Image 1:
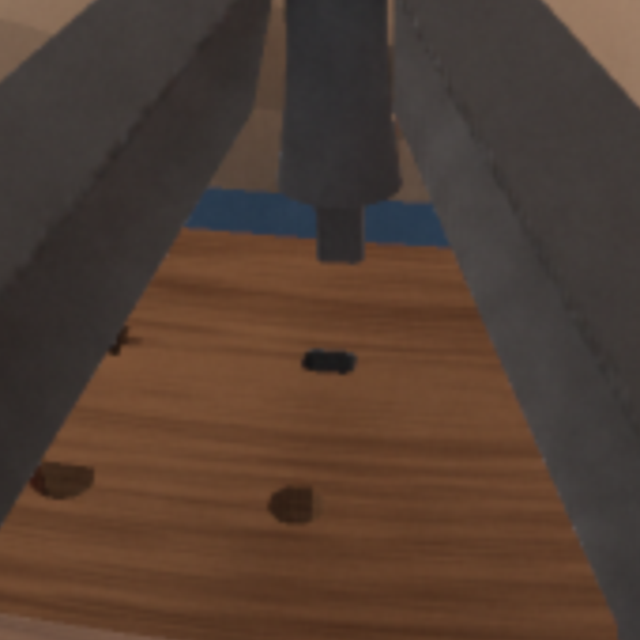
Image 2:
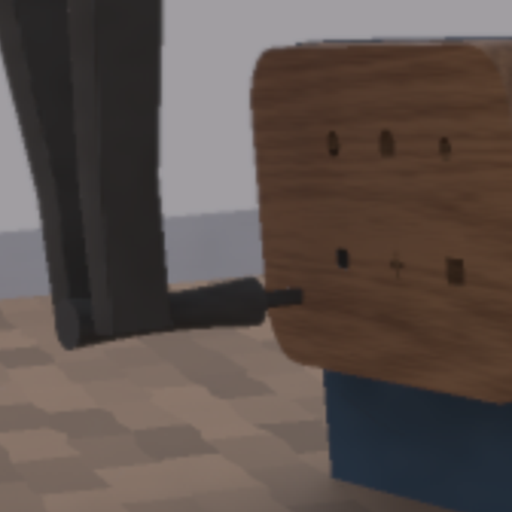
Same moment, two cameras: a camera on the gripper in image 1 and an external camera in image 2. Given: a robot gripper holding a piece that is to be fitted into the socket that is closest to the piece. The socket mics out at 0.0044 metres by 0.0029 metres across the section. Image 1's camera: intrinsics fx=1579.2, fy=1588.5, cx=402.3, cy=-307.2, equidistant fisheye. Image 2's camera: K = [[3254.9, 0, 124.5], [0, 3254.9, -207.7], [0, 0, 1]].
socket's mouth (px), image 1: x=329, y=361
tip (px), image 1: x=340, y=255
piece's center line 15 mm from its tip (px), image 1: x=338, y=108
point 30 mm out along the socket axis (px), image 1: x=321, y=62
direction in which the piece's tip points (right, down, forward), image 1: [0.00, 0.96, 0.28]
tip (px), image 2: x=298, y=295
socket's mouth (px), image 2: x=342, y=258
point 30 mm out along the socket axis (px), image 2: x=167, y=279
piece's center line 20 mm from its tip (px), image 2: x=180, y=310
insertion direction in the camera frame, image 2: [0.92, -0.05, 0.38]
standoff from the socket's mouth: 8.0 mm
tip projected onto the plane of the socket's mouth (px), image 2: x=344, y=290
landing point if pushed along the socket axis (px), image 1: x=342, y=326

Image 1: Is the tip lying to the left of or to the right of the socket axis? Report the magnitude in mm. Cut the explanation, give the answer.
1.2 mm right

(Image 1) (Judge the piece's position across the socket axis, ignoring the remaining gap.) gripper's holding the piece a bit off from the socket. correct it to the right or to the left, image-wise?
to the left

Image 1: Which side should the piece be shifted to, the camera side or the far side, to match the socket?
The camera side, 4.8 mm.

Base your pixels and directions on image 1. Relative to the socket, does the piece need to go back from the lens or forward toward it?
Forward toward the lens, 4.8 mm.

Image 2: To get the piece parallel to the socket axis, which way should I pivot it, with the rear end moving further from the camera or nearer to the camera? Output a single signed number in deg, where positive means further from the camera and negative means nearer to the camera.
0.0
